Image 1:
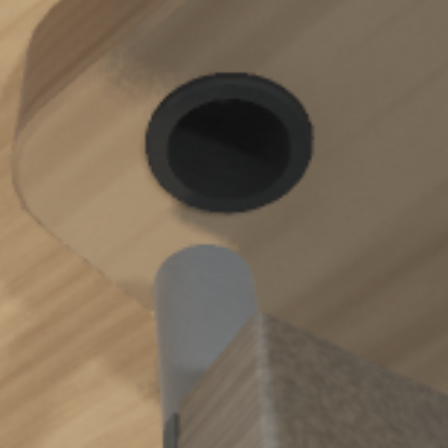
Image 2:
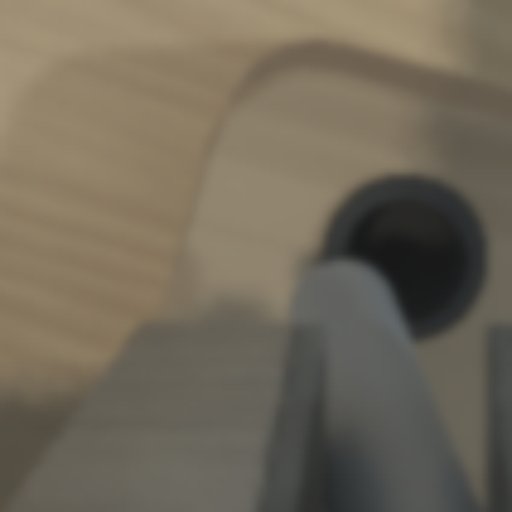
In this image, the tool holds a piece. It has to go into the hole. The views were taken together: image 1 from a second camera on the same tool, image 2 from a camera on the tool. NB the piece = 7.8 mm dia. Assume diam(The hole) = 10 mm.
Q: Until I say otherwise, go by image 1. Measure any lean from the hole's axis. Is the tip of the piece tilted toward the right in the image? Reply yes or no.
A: no
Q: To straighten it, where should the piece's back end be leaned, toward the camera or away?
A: It should be leaned away from the camera.
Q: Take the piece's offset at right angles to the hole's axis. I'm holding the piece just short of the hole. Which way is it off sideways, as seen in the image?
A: Left.
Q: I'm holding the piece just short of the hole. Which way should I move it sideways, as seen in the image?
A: Right.
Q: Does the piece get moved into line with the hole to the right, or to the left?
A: right
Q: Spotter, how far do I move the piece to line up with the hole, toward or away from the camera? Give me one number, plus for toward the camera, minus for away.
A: +4.3 mm
